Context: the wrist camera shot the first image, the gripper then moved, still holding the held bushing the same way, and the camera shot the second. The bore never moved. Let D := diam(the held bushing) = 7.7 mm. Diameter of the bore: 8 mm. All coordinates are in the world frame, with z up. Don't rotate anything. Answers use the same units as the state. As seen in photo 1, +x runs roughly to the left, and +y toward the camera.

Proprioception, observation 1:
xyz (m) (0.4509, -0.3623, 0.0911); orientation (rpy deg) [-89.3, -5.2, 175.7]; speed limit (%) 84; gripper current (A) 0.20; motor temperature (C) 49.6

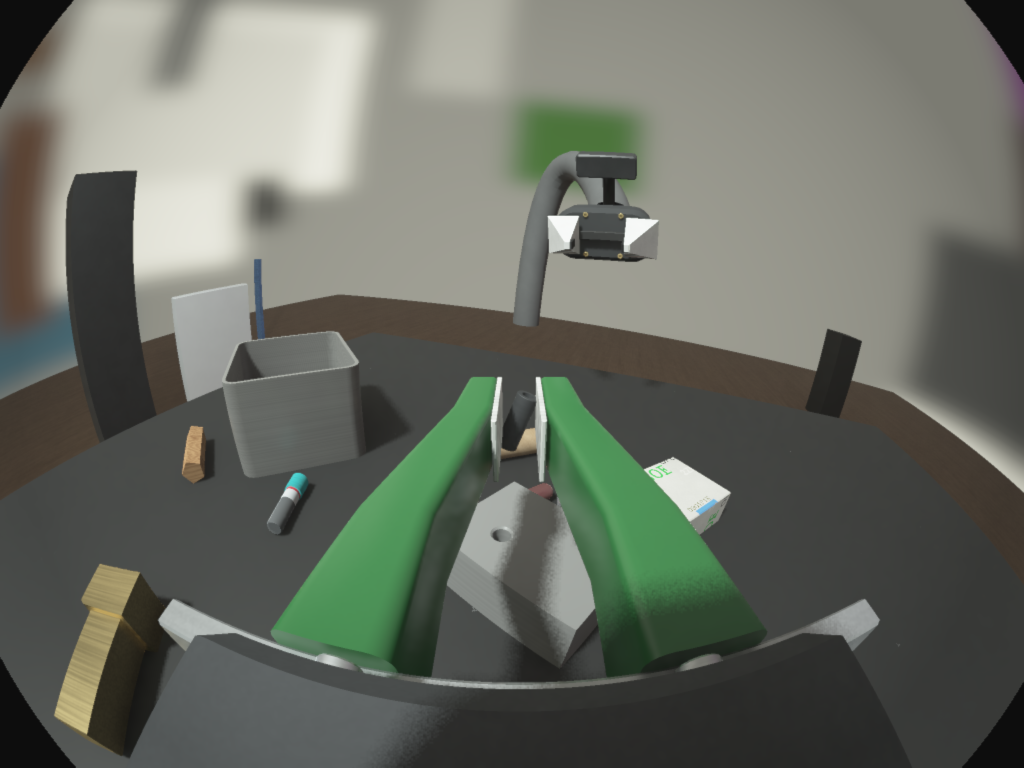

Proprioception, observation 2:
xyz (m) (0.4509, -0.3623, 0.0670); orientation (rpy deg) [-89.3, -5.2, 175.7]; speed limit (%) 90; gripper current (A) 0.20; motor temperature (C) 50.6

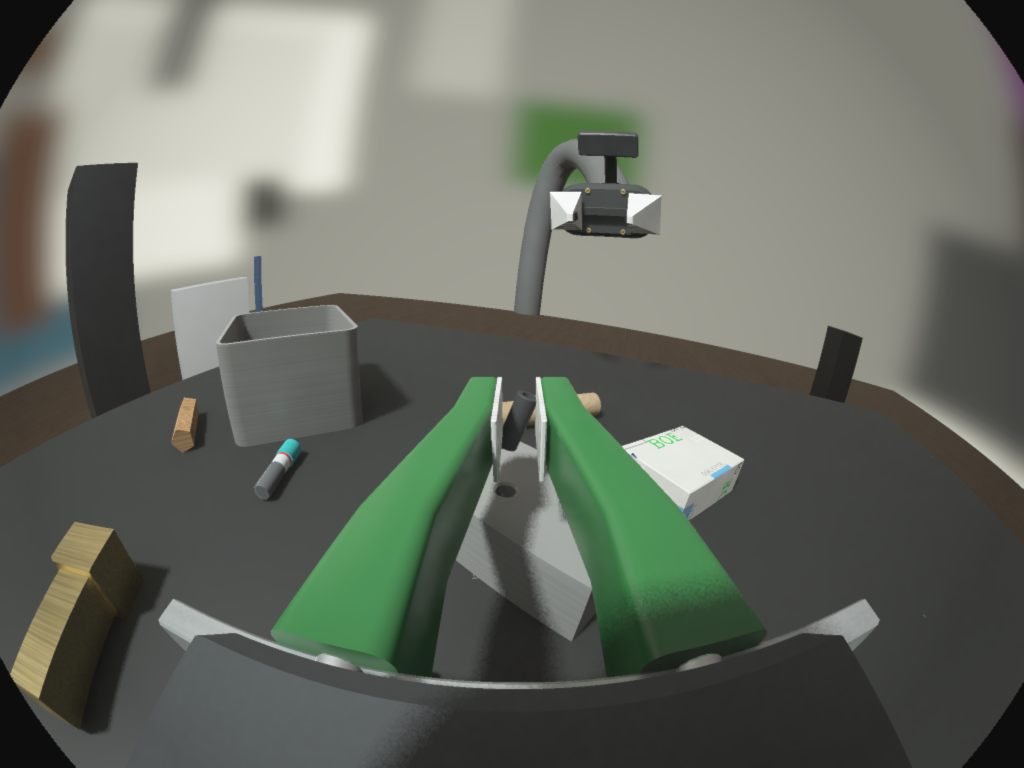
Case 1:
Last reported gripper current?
0.20 A
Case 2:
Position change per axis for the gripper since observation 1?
(0.0000, 0.0000, -0.0241)
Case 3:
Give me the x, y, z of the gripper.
(0.4509, -0.3623, 0.0670)
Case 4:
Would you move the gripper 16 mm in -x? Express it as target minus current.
(-0.0160, 0.0000, 0.0000)
